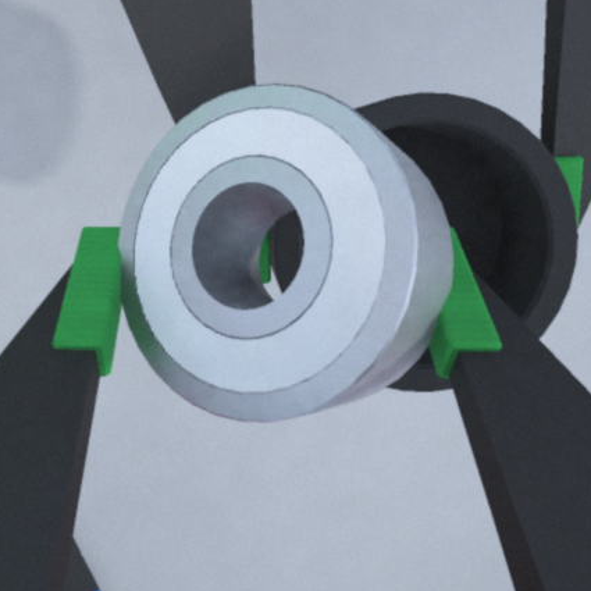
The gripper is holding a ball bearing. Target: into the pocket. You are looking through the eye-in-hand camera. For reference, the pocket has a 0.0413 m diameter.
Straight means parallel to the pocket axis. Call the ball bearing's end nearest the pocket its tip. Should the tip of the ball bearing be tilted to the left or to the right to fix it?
The tip should be tilted to the left.
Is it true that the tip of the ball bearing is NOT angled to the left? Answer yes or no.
yes
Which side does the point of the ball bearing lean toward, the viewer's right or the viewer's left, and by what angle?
The viewer's right, 31°
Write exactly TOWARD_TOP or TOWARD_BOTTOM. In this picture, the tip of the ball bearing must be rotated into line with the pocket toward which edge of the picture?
TOWARD_TOP
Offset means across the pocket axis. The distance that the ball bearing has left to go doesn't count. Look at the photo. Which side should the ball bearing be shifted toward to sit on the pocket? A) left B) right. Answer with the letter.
B
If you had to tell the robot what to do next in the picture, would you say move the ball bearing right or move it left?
I'd say move it right.
